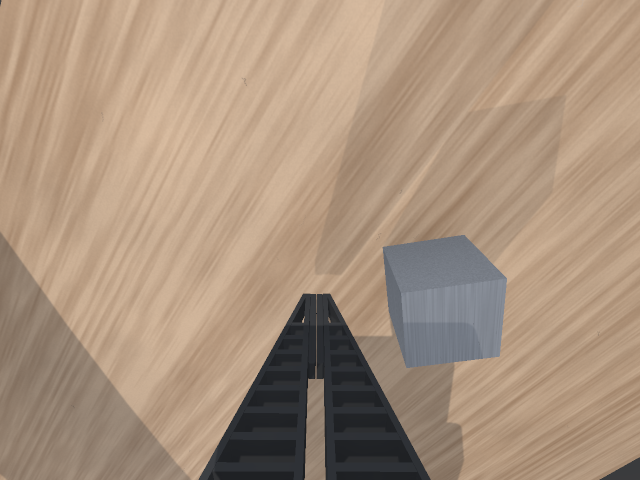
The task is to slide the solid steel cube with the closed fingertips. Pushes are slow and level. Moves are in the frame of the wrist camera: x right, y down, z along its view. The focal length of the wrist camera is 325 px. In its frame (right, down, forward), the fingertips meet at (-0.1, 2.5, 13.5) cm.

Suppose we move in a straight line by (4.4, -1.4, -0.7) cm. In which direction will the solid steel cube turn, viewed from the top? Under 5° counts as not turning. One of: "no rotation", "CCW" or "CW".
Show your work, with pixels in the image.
The push goes from (316, 301) to (427, 267).
In the image, it goes mostly right.
The center of mass is at (436, 297). Projected to the push's height, it's at (429, 285).
The push's line passes above the center of mass.
Pushing right, above the center of mass, turns it clockwise.
Answer: CW
